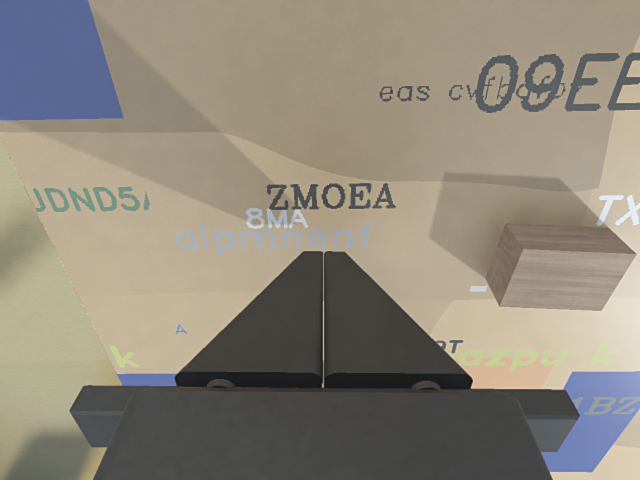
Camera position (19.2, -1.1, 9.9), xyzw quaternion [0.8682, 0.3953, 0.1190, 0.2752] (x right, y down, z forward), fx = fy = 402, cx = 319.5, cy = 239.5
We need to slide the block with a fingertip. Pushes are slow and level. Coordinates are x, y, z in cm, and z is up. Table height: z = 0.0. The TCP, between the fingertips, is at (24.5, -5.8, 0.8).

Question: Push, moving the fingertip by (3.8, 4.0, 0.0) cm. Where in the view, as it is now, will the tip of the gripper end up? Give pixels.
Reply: (515, 269)

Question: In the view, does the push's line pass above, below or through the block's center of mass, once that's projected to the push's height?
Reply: Through it

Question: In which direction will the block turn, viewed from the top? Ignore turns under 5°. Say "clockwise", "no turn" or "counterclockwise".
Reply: no turn
